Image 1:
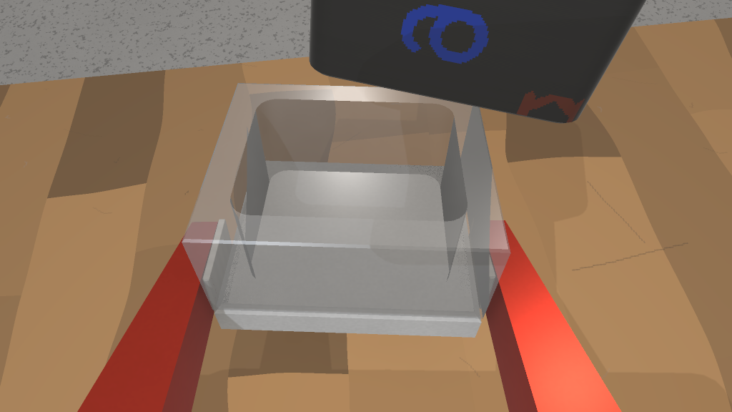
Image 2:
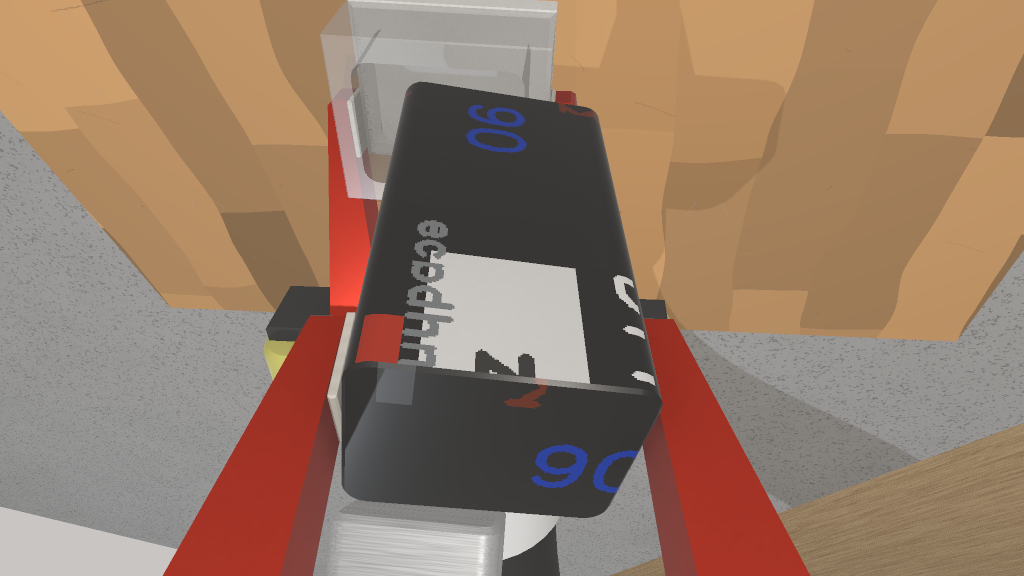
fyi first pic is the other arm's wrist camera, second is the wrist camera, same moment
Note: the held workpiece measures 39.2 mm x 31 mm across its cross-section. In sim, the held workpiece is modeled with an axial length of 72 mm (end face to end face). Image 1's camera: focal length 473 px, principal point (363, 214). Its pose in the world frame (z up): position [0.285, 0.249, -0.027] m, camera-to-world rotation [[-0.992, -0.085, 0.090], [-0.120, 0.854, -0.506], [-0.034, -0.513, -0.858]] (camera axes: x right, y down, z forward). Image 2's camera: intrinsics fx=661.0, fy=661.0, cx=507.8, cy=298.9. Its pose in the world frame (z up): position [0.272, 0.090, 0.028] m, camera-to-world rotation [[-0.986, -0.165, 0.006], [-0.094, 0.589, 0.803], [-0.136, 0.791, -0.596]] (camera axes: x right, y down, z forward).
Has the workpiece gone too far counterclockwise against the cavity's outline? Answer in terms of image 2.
No
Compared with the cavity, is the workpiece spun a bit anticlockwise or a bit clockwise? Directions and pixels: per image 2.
clockwise
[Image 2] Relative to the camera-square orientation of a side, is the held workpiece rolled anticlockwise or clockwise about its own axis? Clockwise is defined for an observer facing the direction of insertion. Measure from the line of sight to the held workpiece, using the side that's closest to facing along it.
clockwise
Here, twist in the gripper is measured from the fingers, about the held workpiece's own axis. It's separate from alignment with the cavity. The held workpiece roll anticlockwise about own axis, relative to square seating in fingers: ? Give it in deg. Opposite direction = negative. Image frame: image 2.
-8.4
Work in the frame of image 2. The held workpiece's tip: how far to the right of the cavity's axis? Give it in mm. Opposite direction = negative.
+13.5
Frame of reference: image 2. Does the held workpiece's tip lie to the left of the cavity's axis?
no
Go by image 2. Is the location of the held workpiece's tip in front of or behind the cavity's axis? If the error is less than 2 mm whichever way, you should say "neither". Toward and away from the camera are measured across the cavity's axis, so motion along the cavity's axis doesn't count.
in front
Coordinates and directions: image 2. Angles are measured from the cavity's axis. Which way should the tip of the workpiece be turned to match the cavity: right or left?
Right
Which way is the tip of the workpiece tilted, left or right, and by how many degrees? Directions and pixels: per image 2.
Left, 5.7 degrees
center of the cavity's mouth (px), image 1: (352, 152)
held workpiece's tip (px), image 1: (447, 45)
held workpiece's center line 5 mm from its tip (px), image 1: (456, 15)
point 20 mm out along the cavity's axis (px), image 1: (351, 54)
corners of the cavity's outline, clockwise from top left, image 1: (259, 98), (452, 104), (470, 222), (225, 214)
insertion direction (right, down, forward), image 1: [-0.01, 0.65, 0.76]
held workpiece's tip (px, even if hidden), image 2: (494, 161)
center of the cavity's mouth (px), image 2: (439, 131)
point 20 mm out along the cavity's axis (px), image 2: (424, 176)
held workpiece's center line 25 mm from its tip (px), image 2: (493, 233)
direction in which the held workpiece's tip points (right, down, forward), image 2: [-0.01, -0.69, 0.73]
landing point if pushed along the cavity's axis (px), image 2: (503, 117)
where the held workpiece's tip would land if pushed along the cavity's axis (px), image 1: (432, 138)
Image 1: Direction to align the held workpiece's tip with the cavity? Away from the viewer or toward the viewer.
toward
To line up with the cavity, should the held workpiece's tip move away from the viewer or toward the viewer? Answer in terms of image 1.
toward
